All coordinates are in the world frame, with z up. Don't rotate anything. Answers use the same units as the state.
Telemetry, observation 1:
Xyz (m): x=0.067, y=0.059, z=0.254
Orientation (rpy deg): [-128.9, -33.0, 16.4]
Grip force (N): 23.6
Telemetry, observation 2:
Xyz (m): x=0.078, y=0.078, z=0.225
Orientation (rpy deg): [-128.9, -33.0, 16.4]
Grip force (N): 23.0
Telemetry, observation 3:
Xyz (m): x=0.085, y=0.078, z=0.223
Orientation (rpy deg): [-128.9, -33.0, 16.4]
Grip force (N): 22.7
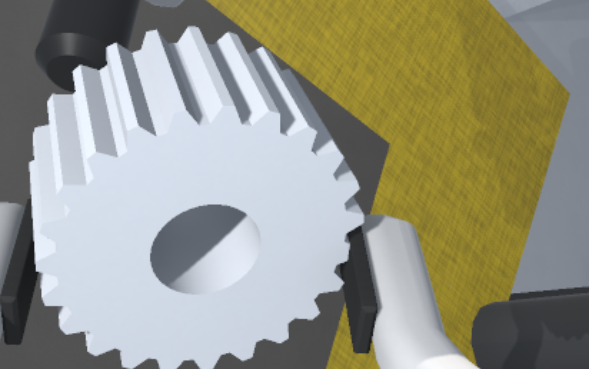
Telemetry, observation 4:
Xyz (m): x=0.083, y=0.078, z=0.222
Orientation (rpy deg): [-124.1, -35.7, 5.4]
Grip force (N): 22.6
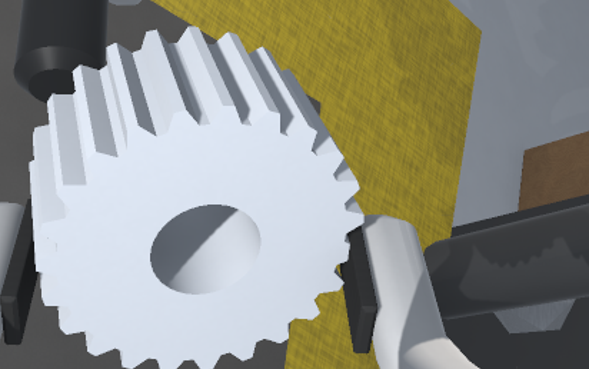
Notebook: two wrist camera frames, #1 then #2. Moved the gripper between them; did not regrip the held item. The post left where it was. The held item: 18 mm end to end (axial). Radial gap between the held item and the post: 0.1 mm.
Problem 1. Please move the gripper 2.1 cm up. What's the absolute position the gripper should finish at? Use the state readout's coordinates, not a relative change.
x=0.083, y=0.078, z=0.243
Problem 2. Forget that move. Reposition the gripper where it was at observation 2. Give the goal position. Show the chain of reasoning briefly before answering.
Now at x=0.083, y=0.078, z=0.222
Move by x=-0.005, y=0.000, z=0.003
x: 0.083 - 0.005 = 0.078
y: 0.078 + 0.000 = 0.078
z: 0.222 + 0.003 = 0.225
Answer: x=0.078, y=0.078, z=0.225
